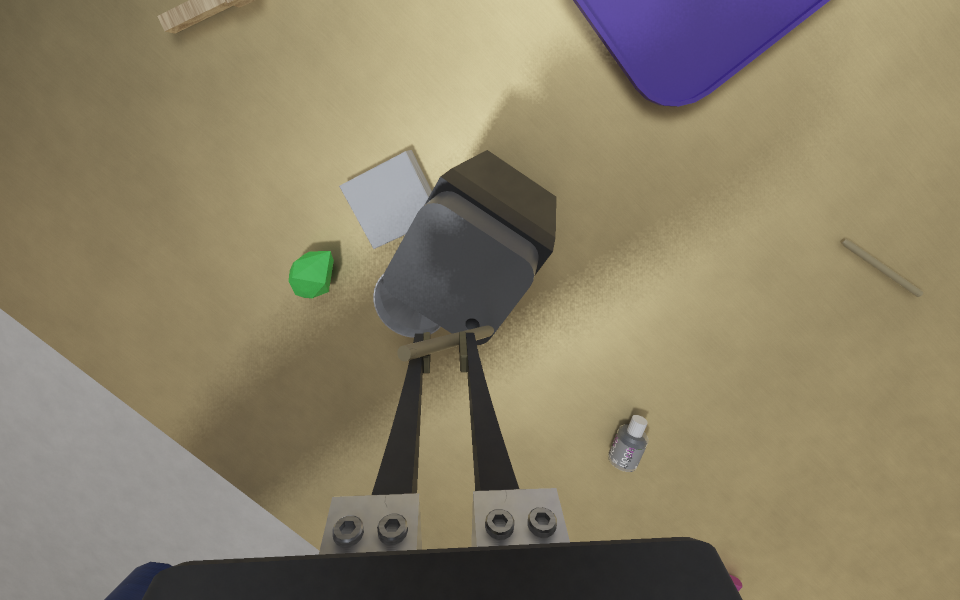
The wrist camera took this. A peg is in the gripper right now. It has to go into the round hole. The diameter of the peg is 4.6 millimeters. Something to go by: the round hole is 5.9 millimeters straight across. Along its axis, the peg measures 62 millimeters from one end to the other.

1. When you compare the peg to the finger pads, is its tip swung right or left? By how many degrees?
right, 29 deg

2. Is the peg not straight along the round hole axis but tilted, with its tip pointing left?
no

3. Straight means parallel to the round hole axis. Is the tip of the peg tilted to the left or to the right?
The tip is tilted to the right.

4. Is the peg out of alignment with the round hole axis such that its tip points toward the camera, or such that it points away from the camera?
away

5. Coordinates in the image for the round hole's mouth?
(472, 325)

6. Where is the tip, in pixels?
(490, 330)

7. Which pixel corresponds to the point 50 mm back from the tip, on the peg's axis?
(425, 347)

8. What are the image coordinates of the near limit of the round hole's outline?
(474, 319)

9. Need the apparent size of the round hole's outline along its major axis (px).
14 px

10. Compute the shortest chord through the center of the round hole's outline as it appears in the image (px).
12 px

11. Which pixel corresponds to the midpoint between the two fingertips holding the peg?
(444, 339)

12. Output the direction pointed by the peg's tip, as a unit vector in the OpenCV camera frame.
[0.42, -0.05, 0.90]

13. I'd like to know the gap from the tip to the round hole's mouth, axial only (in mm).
1.2 mm

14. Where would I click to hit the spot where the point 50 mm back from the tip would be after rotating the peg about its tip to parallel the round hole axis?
(461, 408)

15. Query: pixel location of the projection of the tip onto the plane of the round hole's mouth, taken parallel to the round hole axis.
(491, 328)
